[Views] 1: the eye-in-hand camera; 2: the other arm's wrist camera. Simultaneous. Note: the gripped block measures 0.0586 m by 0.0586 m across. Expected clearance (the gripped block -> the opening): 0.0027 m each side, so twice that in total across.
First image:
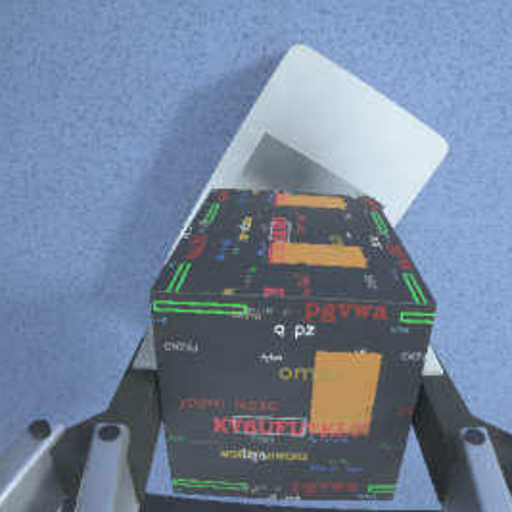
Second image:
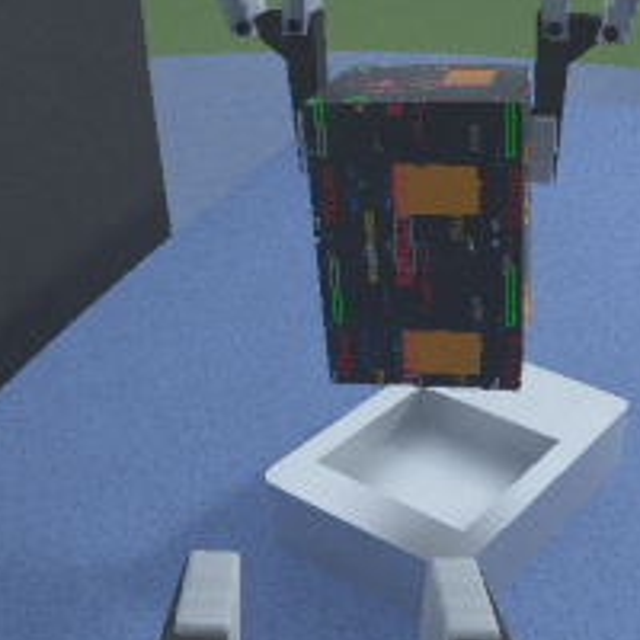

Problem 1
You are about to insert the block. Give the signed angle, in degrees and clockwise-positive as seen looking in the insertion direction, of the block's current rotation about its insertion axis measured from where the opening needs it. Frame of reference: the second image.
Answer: -28°

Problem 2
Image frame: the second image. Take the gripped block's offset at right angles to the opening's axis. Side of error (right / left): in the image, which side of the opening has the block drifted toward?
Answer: Left

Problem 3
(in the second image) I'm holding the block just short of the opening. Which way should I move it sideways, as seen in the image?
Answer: Right.

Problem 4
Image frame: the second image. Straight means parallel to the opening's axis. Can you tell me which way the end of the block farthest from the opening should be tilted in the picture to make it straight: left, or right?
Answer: Right

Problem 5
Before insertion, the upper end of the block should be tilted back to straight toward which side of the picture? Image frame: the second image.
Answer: Right
